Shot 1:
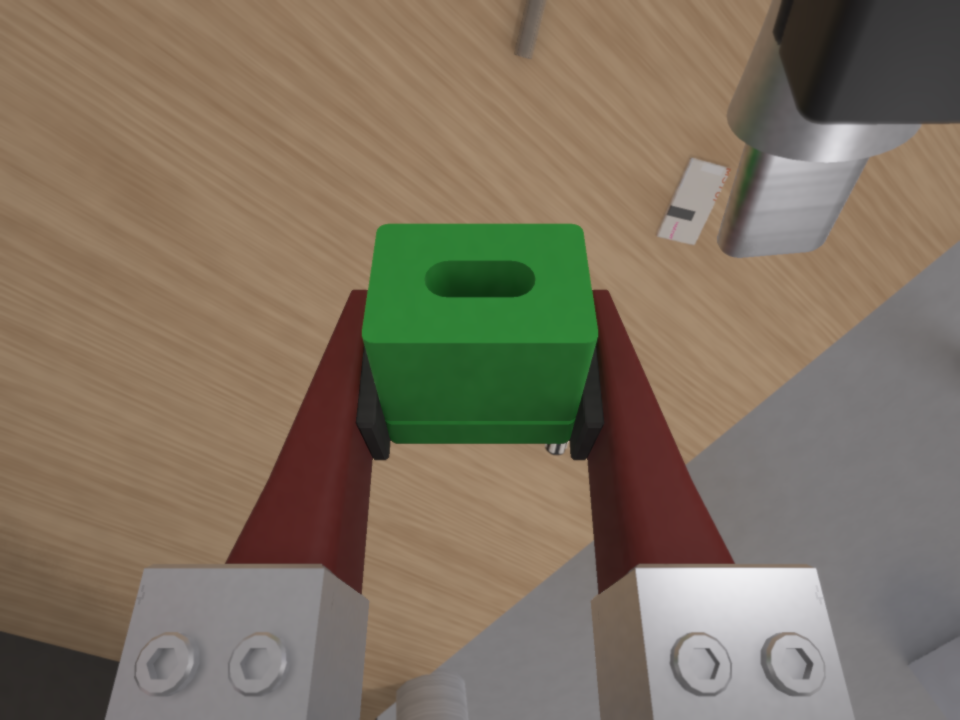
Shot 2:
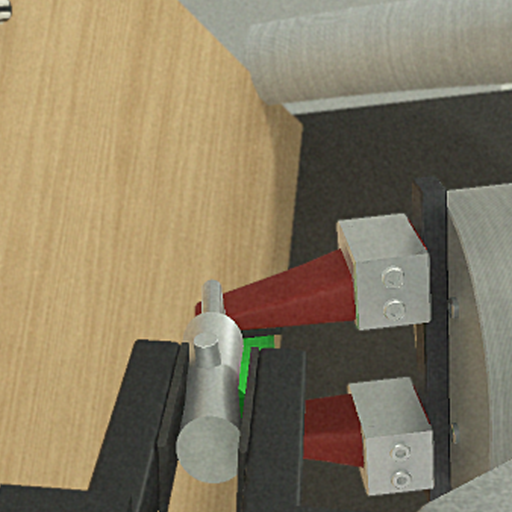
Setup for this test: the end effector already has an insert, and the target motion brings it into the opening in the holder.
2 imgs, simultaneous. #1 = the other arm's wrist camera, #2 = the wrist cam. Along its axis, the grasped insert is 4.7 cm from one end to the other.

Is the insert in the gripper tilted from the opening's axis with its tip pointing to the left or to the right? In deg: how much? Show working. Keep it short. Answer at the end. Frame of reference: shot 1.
Tip at [769, 241]
10 mm back along its center line: [799, 166]
If it were straight, that would be at [812, 161]
The difference has a component of 12.3 px to the left
At about 11.59 px/mm, that's 12.3 / 11.59 = 1.1 mm
Its rear end leans asin(1.1 / 10) = 6° that way, so its tip points to the right
So: Right, 6°
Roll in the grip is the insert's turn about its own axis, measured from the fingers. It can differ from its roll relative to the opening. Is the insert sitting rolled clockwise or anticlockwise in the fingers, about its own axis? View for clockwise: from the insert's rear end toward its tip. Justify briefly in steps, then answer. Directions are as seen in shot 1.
Across its tip, its midline runs from [719, 245] to [820, 236]
Square in the fingers, that would run from [718, 241] to [821, 241]
So it's rolled about 7° anticlockwise
So: Anticlockwise
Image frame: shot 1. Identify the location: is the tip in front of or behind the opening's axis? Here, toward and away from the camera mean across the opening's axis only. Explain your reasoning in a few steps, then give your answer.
Shot 1: tip at [769, 241], opening at [479, 278]
Shot 2: tip at [213, 300], opening at [234, 411]
Let g be the gap along the axis, d the offset away from shot 1's camera, and s the offset to the right in shot 1
s ≈ 28.8 mm
In shot 1 it looks 3.9 mm out along the axis: 0.68 g + 0.7 d - 0.23 s = 3.9
In shot 2 it looks -7.2 mm across the axis (right is positive): -0.99 d + 0.12 s = -7.2
Solving: g = 4.4 mm, d = 10.8 mm
So: Behind
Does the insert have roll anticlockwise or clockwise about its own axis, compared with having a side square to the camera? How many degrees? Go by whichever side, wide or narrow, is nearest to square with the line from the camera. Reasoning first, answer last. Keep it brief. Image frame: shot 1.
Across its tip, its midline runs from [719, 245] to [820, 236]
Square to the camera, that would run from [720, 227] to [820, 255]
So it's rolled about 29° anticlockwise
So: Anticlockwise, 29°
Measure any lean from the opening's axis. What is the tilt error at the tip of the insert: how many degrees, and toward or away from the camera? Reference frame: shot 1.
6° away from the camera
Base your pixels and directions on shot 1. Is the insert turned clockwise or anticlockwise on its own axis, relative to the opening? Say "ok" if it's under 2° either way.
ok
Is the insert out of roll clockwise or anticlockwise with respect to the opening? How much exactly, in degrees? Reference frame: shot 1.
0°
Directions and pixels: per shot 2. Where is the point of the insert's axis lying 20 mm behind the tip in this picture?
[213, 356]
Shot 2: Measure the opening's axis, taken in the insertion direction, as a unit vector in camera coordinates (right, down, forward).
[0.06, -0.42, 0.90]
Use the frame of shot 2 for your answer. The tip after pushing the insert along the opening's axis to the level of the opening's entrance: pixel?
[215, 290]
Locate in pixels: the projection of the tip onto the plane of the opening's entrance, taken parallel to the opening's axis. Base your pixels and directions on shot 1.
[751, 272]
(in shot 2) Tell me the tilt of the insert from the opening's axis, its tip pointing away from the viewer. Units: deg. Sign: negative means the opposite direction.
-7
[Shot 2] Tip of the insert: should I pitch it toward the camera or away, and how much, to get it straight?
Away, 7°
